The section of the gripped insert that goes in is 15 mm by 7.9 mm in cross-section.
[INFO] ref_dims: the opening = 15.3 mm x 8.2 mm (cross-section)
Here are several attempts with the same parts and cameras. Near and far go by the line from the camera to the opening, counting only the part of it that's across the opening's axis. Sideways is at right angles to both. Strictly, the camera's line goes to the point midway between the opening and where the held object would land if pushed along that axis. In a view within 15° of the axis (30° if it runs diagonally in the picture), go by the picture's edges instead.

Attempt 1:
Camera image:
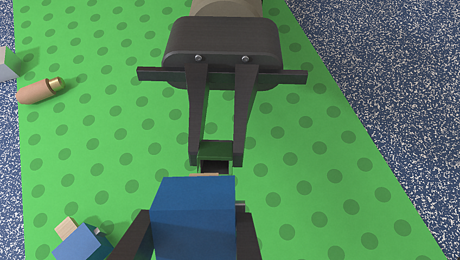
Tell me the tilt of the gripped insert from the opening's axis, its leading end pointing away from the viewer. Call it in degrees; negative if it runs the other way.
+1
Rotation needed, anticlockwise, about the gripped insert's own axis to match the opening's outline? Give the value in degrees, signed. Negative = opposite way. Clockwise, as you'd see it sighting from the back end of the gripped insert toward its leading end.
-3
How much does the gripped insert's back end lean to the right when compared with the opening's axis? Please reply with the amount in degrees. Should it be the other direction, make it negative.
0
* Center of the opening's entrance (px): (214, 167)
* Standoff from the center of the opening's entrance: 11.2 mm

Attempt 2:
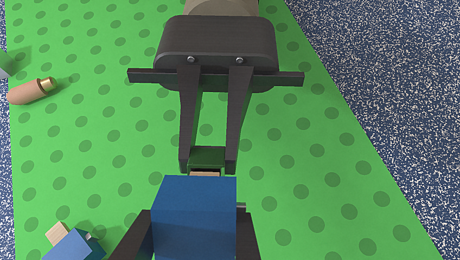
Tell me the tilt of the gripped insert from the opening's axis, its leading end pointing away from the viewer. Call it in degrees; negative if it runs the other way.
0
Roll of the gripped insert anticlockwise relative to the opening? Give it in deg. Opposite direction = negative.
0
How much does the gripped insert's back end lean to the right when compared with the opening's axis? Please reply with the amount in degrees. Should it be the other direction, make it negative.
0
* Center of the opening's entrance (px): (205, 175)
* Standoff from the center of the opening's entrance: 2.9 mm

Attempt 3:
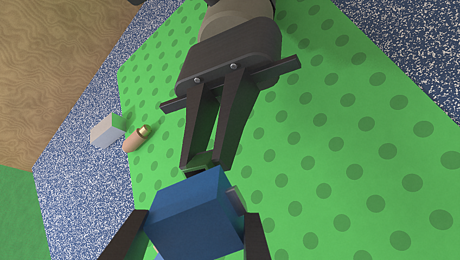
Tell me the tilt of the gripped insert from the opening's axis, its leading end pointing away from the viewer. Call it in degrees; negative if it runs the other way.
+13
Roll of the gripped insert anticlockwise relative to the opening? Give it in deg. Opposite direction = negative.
+2
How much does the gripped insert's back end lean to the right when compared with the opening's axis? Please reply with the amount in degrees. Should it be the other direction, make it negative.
+14
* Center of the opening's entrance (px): (197, 176)
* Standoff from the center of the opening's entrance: 21.7 mm

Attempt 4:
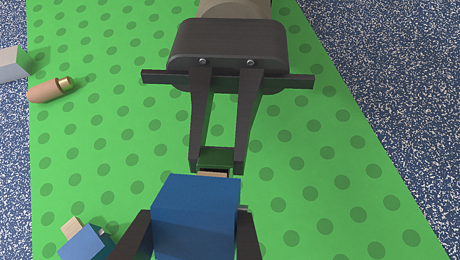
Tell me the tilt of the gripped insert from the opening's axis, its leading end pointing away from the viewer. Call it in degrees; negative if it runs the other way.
-1
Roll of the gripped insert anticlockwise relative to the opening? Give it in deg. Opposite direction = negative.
0
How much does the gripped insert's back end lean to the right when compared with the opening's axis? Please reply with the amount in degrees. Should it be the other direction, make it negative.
-3
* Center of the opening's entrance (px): (214, 175)
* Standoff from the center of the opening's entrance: 7.0 mm
